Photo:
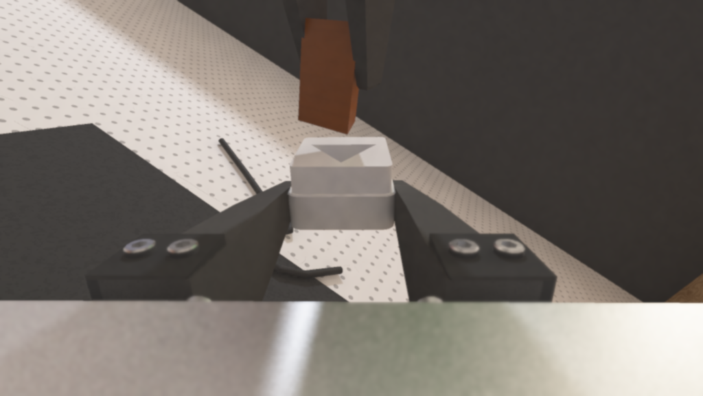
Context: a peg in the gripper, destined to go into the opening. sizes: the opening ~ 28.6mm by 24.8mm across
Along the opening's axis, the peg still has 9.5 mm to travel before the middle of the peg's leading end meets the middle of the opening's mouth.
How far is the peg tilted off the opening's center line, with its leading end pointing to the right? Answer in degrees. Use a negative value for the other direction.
-7
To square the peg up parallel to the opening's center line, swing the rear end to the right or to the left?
Left
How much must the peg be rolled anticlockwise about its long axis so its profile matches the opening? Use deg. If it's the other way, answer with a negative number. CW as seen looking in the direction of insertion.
-24
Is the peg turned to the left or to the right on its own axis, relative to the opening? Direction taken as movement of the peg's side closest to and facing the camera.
Right
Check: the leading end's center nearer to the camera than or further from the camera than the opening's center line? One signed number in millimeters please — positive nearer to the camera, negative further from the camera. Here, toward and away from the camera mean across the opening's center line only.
-4.4
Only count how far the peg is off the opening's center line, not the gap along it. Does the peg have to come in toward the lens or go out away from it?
in
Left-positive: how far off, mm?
3.6 mm
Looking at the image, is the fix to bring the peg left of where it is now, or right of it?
The fix is to bring it right.
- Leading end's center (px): (333, 125)
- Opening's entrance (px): (342, 149)
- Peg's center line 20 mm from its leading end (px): (338, 74)
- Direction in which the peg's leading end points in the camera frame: [-0.11, 0.91, 0.41]
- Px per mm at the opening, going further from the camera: 0.7
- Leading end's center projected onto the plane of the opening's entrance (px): (334, 147)
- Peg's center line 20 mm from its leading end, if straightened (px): (331, 74)
